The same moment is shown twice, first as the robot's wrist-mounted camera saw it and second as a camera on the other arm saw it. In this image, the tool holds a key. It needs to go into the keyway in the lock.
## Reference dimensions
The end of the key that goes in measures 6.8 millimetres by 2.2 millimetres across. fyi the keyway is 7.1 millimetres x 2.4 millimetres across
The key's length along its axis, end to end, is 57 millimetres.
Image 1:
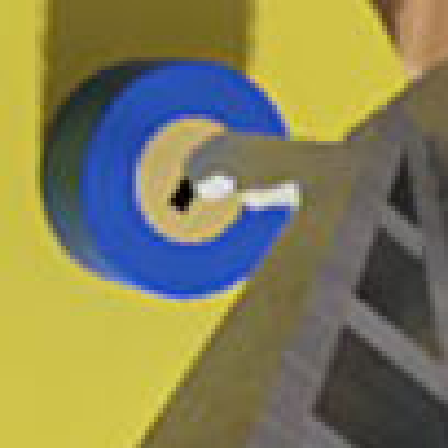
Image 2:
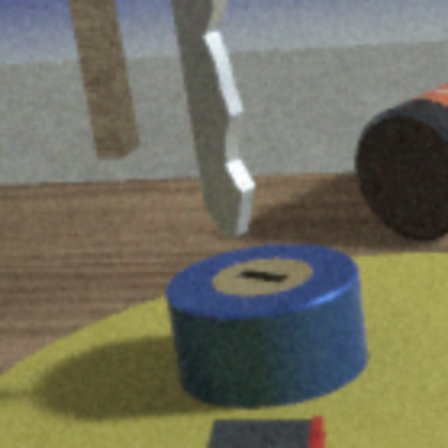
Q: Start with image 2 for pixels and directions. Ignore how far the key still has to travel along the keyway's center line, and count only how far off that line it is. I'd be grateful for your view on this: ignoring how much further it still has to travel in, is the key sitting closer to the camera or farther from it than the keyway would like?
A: closer
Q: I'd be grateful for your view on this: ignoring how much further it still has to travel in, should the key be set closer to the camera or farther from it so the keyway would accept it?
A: farther
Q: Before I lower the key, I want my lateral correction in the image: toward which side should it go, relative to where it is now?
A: The right.
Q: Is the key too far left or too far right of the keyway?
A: left
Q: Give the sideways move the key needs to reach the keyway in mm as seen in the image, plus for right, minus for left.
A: +2.5 mm
